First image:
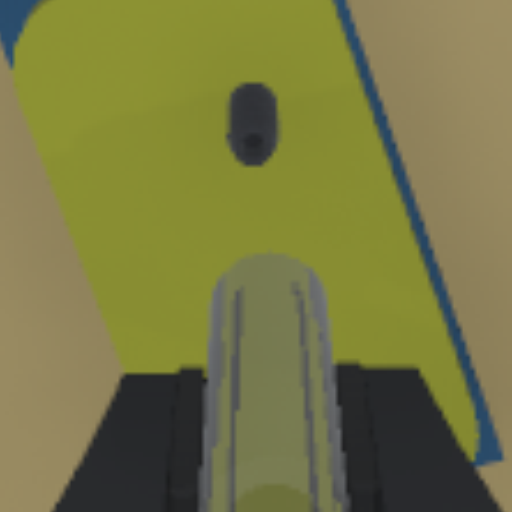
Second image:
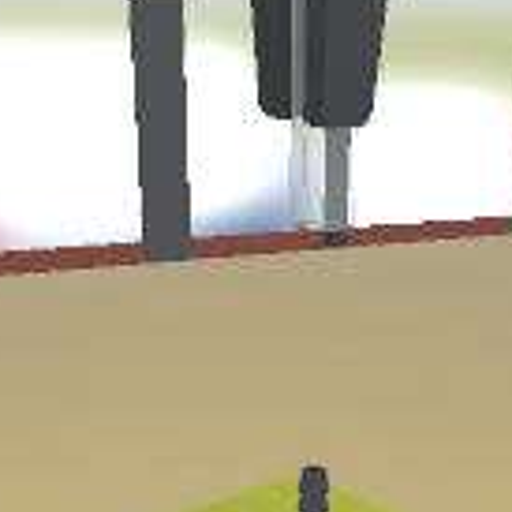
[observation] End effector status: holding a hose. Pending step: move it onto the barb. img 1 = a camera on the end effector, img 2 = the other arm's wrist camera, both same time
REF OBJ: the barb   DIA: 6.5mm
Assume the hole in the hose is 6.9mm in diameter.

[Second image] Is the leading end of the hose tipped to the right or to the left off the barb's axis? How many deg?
0°
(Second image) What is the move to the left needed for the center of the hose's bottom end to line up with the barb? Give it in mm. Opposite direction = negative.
0
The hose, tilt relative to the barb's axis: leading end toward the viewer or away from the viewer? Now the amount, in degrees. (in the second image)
0°
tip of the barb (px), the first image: (253, 146)
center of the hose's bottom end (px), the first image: (268, 306)
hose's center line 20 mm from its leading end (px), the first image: (271, 399)
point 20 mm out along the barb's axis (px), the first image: (253, 202)
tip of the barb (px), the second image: (314, 470)
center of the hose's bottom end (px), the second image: (321, 225)
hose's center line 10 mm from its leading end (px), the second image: (323, 165)
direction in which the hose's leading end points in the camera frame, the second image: [-0.02, 0.89, 0.45]
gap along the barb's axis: 48 mm
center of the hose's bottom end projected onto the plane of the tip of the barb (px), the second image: (314, 473)
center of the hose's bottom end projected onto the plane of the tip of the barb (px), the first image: (264, 151)
